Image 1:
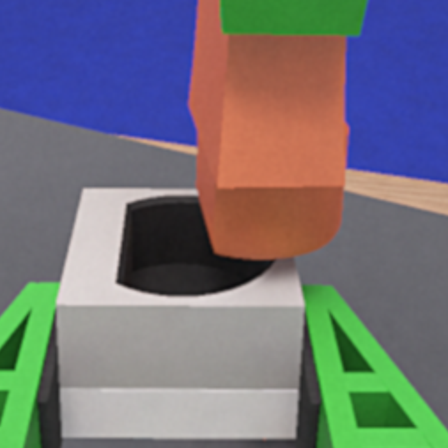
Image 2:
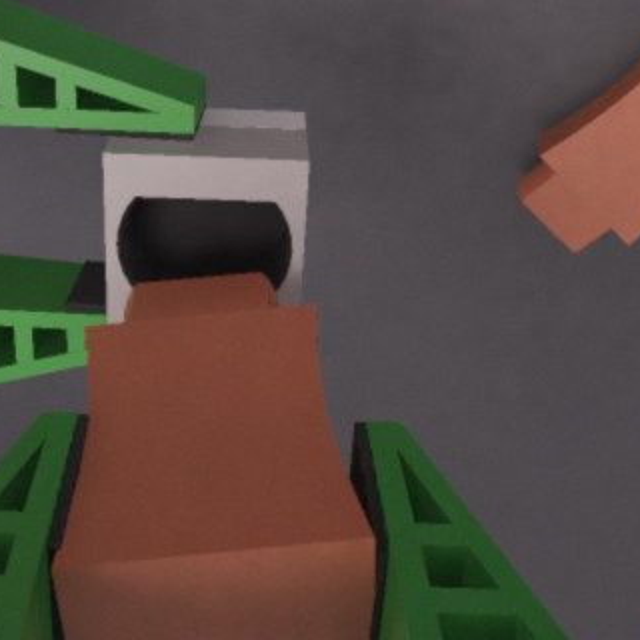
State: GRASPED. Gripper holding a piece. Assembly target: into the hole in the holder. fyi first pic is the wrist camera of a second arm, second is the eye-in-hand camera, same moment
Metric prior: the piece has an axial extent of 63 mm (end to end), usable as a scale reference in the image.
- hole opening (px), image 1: [181, 240]
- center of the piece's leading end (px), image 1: [252, 221]
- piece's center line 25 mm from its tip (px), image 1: [260, 69]
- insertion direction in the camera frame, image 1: [-0.02, 0.94, 0.35]
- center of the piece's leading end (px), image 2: [202, 313]
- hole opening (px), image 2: [204, 248]
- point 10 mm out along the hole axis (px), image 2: [200, 276]
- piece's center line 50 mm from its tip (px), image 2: [214, 523]
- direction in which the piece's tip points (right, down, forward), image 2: [-0.06, -0.41, 0.91]
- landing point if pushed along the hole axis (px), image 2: [203, 303]
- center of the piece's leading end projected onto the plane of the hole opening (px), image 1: [251, 241]

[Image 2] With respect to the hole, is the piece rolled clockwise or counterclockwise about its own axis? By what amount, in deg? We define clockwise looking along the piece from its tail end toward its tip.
counterclockwise, 6°

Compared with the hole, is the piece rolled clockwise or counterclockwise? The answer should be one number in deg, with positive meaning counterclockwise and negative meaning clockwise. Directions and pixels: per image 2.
+6

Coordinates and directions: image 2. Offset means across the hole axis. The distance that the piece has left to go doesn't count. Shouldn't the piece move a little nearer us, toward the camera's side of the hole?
Yes

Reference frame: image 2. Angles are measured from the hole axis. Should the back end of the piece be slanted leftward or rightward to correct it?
It should be slanted leftward.

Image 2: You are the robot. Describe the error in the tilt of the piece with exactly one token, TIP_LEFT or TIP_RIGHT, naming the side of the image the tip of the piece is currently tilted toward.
TIP_LEFT

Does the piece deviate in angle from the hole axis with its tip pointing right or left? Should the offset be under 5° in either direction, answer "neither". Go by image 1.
neither
